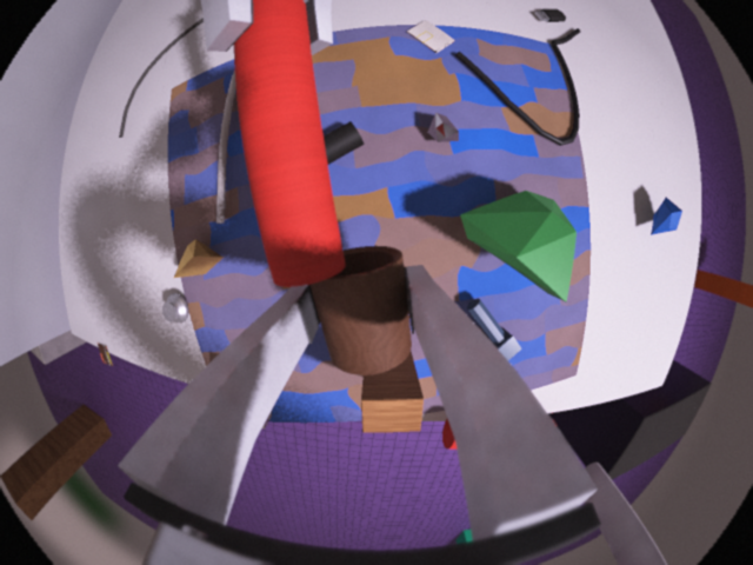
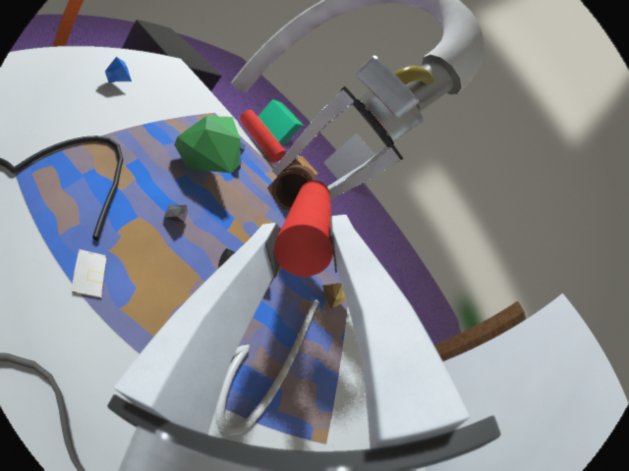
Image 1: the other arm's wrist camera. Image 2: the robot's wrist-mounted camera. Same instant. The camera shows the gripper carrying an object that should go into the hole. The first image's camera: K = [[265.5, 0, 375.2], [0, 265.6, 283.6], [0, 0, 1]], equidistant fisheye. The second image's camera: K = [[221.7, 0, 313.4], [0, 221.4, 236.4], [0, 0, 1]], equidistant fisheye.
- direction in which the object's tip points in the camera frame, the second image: [0.05, -0.42, 0.90]

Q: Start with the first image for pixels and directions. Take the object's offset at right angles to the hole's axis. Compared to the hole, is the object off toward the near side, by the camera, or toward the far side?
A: Toward the near side, 10.1 mm.

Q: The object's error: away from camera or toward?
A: Toward the camera.
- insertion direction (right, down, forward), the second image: [0.05, -0.42, 0.90]
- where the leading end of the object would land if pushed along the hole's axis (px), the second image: [314, 194]
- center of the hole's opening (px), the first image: [354, 259]
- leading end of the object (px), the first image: [308, 271]
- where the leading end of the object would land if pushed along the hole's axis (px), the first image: [309, 275]
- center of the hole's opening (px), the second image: [292, 191]
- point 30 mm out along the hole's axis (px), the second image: [288, 199]
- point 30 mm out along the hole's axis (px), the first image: [343, 195]

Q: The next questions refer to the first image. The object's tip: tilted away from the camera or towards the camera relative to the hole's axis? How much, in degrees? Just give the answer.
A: 0.0°
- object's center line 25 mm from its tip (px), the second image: [313, 201]
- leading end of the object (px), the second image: [314, 195]
